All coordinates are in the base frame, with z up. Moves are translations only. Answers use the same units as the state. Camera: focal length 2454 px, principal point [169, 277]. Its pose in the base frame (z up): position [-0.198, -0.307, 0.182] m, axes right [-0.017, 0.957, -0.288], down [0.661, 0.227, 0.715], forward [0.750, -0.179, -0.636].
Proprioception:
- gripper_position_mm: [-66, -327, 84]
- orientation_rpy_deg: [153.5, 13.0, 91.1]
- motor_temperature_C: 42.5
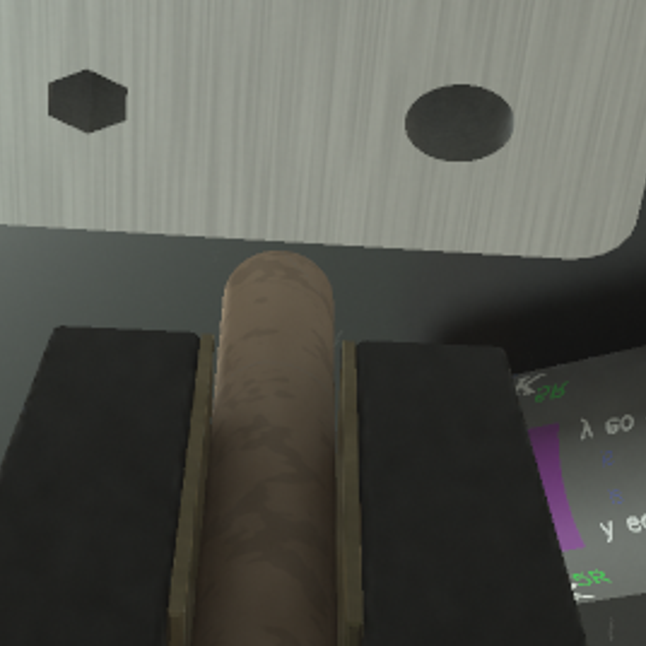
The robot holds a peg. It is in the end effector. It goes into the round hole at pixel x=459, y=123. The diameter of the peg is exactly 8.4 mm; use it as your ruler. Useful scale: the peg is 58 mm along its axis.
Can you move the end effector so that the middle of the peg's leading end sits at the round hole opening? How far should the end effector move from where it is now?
[1, 9, -24]
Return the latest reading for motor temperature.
42.5 C
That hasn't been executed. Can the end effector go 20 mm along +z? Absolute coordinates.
[-66, -327, 104]
